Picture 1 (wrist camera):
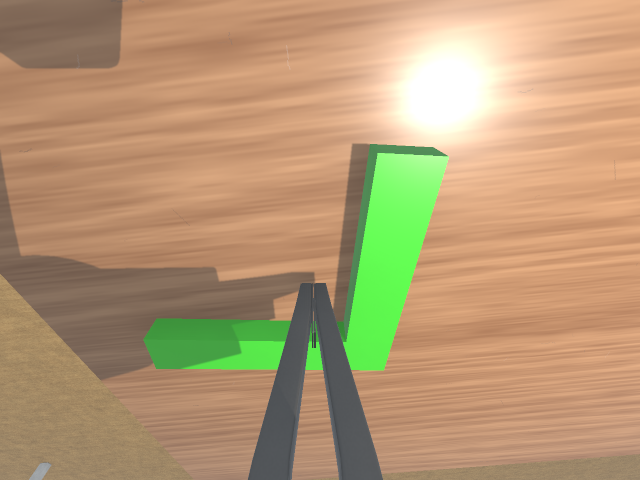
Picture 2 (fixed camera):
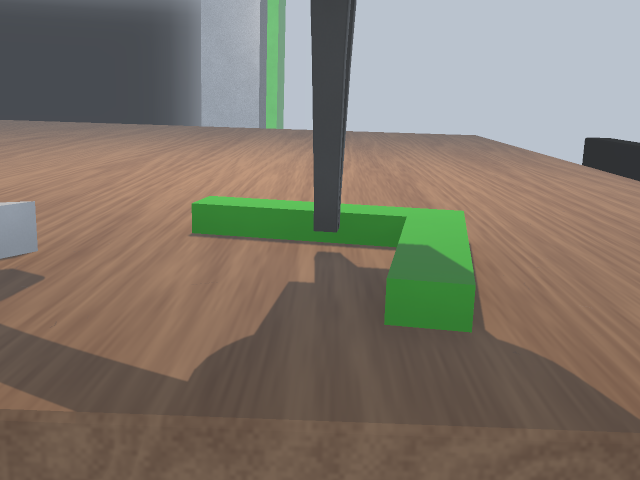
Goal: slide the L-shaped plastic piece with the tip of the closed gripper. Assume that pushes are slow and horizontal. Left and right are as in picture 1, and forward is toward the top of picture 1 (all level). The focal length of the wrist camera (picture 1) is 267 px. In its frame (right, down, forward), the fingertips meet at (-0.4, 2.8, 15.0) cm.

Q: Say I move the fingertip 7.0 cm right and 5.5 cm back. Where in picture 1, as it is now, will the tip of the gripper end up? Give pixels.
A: (417, 350)

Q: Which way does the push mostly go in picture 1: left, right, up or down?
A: right

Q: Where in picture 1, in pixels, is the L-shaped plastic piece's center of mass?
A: (315, 312)

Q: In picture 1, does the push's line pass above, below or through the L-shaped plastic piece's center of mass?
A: Above it

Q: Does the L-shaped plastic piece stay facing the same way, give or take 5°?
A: No
